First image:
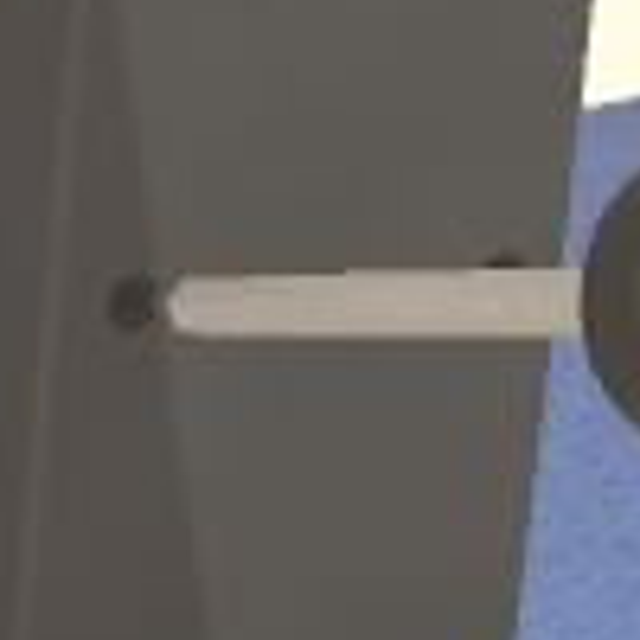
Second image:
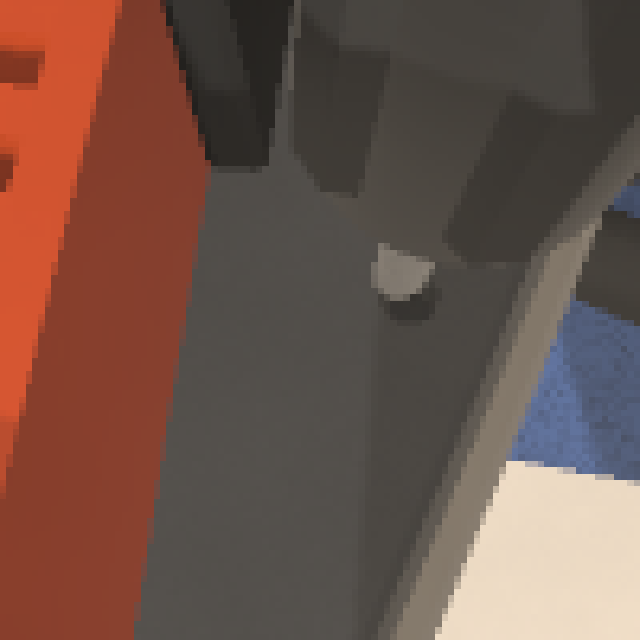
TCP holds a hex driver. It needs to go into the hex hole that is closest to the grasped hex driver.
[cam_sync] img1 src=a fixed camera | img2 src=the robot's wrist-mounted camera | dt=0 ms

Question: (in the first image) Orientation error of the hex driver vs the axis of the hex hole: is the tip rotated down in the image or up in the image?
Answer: down

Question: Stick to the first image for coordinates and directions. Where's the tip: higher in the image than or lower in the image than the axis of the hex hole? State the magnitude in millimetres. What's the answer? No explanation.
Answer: 0.8 mm higher

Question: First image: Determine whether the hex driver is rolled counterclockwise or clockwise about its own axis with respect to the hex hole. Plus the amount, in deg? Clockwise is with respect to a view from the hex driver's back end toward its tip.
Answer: Hard to tell from this view: probably between 8 degrees clockwise and 22 degrees counterclockwise. A closer look or another angle would help.

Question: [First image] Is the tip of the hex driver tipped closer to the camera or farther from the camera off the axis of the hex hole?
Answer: farther
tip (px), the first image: (189, 306)
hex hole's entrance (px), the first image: (133, 302)
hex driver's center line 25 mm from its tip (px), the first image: (372, 304)
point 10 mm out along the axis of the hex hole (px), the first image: (220, 325)
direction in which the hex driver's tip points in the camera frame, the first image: [-0.42, -0.09, 0.90]
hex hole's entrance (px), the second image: (409, 297)
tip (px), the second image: (397, 276)
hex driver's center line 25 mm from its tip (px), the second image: (419, 224)
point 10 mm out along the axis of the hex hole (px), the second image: (405, 253)
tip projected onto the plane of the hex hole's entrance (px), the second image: (400, 301)
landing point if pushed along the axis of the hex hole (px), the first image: (140, 294)
